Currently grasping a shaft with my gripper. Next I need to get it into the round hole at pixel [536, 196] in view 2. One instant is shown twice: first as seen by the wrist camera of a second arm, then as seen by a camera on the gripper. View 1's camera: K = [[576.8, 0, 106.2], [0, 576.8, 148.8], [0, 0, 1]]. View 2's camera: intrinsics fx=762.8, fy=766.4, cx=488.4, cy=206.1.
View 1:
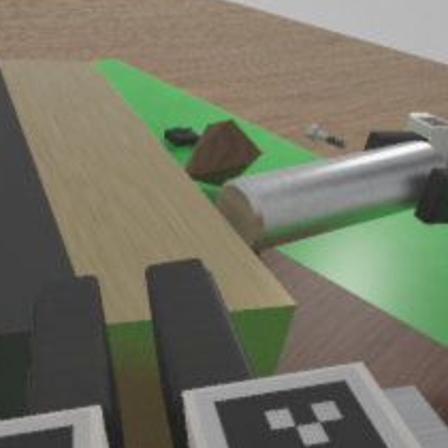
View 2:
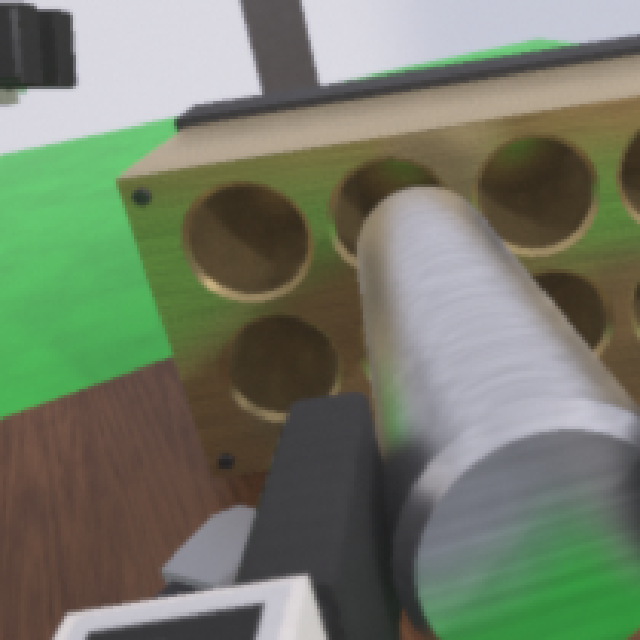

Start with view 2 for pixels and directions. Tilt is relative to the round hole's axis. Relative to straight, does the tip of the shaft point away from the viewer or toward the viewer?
away

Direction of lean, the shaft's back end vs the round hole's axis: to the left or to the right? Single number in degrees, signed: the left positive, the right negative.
-9
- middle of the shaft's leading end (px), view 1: (235, 217)
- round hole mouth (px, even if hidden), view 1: (149, 185)
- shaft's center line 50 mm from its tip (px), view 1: (329, 194)
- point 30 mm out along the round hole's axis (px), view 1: (211, 183)
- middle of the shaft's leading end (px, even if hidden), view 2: (423, 250)
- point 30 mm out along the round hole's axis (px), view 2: (552, 238)
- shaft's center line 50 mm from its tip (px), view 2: (458, 332)
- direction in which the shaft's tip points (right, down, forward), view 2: [-0.20, -0.22, 0.96]
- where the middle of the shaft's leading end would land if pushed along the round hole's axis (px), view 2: (425, 211)
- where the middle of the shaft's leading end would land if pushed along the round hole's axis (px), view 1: (175, 220)

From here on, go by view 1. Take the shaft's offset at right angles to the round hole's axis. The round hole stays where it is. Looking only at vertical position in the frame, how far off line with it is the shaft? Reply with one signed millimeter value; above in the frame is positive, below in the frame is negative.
-14.6 mm

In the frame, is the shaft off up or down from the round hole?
down

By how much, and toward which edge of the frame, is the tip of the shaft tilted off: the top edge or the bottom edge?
9° toward the bottom edge
